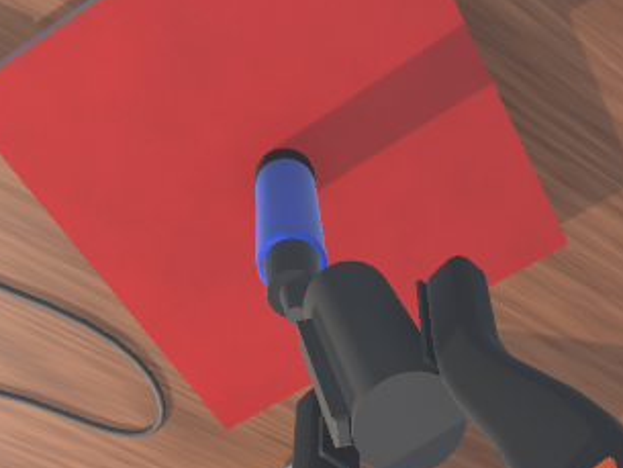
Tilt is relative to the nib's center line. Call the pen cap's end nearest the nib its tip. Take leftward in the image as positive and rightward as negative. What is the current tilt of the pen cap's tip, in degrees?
6.4°
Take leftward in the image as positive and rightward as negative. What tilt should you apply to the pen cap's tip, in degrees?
-6.4°
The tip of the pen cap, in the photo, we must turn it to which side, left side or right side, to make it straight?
right
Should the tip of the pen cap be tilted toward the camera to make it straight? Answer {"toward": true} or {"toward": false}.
{"toward": true}
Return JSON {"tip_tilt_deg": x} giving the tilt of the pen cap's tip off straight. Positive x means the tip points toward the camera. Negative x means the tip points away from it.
{"tip_tilt_deg": -5.6}
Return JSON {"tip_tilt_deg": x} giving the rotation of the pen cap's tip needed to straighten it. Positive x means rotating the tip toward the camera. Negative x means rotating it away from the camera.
{"tip_tilt_deg": 5.6}
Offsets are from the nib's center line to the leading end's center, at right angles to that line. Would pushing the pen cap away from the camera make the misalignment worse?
No
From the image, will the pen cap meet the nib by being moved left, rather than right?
Yes
